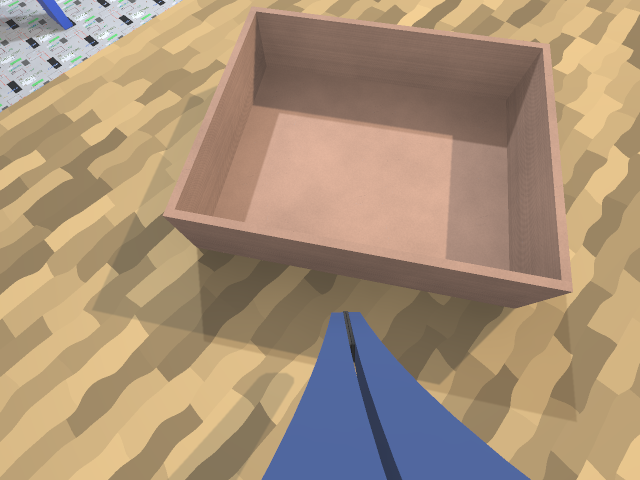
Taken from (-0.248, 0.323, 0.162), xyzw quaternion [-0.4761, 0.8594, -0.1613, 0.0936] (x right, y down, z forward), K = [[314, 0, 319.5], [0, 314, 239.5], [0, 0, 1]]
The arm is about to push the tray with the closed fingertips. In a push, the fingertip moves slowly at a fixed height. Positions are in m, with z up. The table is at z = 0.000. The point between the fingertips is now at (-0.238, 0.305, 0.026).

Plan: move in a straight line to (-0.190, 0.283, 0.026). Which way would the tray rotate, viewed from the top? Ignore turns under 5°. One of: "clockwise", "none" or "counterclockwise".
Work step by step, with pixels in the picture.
The push goes from (345, 318) to (327, 208).
In the picture, it goes mostly up.
The center of mass is at (371, 154). Projected to the push's height, it's at (374, 138).
The push's line passes left of the center of mass.
Pushing up, left of the center of mass, turns it clockwise.
Answer: clockwise

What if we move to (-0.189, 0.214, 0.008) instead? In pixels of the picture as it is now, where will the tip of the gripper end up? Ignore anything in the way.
(427, 164)
